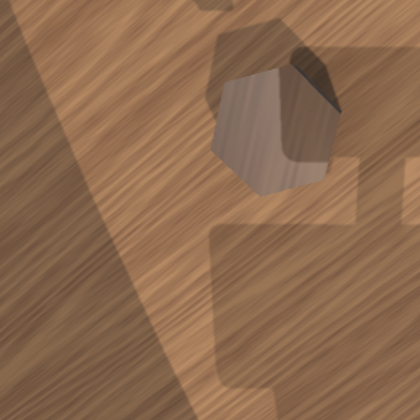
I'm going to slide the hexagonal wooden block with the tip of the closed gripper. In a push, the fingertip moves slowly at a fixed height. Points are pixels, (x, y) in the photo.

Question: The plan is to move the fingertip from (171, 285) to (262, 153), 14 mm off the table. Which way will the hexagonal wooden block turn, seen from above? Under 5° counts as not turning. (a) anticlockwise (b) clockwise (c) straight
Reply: c
